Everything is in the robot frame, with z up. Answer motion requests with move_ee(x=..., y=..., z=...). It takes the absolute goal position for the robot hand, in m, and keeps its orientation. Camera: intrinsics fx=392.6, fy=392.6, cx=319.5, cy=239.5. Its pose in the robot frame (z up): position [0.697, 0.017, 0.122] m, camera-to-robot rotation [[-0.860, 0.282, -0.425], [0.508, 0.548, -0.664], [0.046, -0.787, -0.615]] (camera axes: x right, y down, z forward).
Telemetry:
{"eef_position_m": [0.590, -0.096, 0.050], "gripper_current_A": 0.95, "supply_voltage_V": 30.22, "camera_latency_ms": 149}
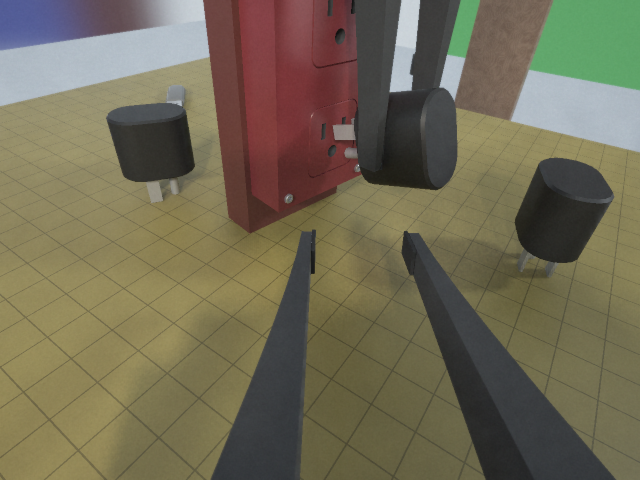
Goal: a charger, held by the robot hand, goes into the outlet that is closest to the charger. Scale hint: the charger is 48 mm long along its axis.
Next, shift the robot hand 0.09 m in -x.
move_ee(x=0.500, y=-0.096, z=0.050)
